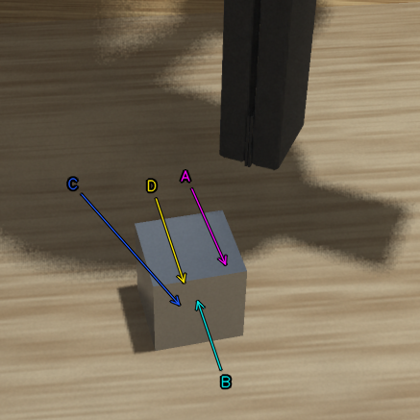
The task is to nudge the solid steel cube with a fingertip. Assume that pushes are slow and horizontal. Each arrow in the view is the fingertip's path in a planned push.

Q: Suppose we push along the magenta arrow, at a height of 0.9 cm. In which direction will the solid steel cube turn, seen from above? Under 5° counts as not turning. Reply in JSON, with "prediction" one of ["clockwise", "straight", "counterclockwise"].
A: {"prediction": "clockwise"}
